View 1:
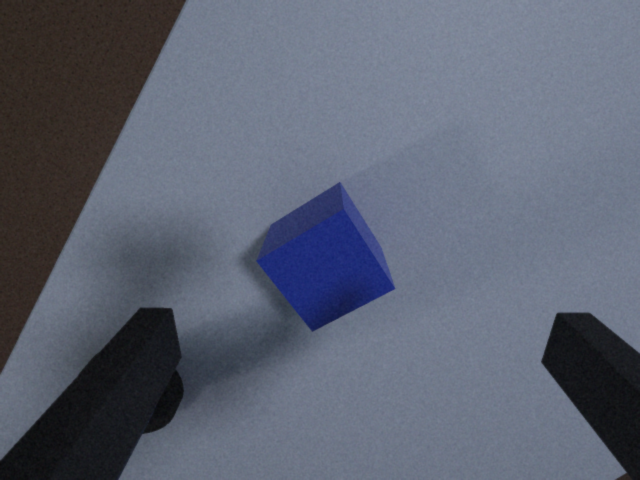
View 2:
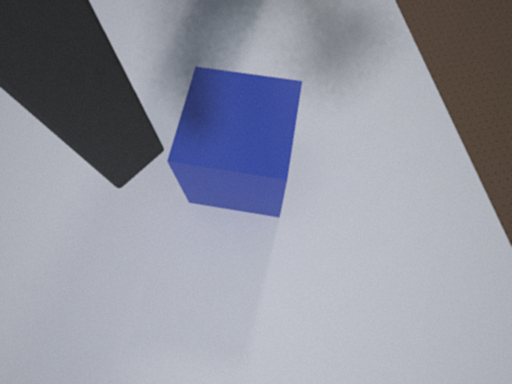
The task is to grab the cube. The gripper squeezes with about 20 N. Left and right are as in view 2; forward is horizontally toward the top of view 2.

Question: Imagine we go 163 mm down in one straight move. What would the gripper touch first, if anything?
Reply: Nothing
